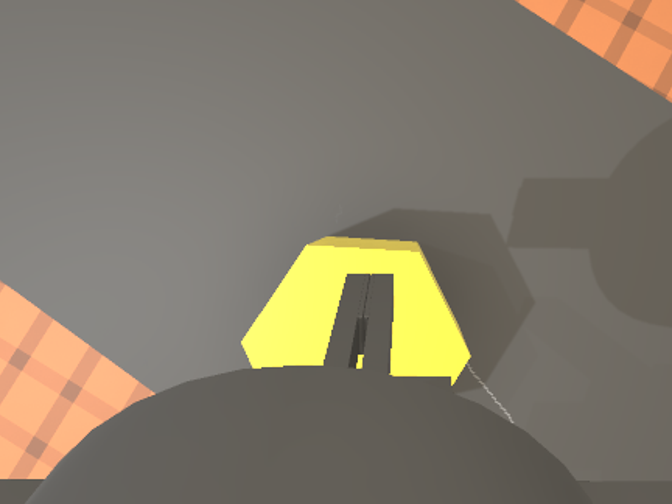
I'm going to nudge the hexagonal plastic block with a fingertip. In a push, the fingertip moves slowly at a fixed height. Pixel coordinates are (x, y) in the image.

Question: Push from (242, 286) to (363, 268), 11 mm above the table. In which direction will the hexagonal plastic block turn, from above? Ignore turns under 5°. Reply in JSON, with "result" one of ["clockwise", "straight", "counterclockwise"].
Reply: {"result": "clockwise"}

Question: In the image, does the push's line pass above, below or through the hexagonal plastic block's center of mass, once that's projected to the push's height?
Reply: Above it

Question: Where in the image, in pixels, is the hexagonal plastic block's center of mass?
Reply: (361, 332)

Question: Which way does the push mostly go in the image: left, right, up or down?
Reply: right
